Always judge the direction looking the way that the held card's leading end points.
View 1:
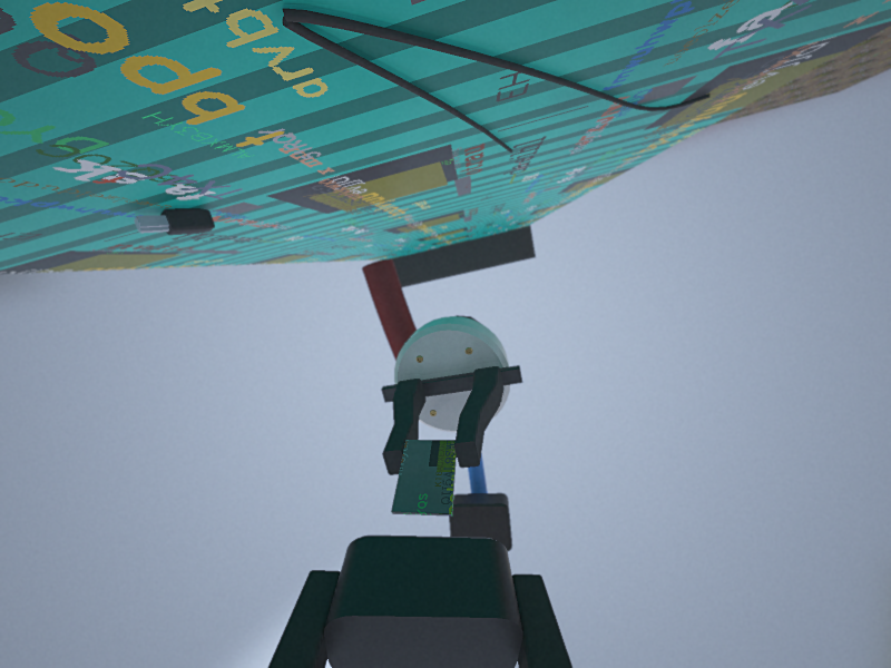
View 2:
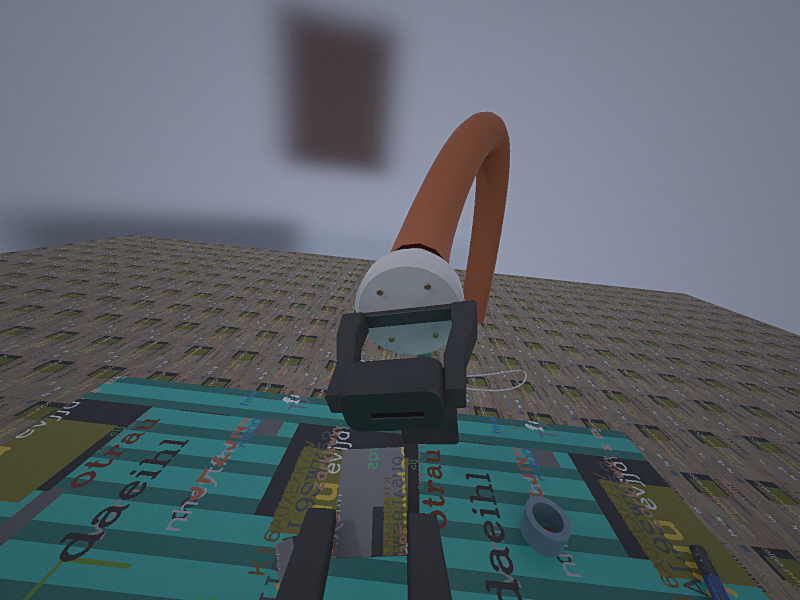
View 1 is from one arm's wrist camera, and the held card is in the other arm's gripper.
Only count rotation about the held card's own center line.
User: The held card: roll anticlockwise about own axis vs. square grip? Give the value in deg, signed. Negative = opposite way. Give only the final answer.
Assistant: 7
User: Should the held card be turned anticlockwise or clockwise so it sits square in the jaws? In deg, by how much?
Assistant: 7° clockwise
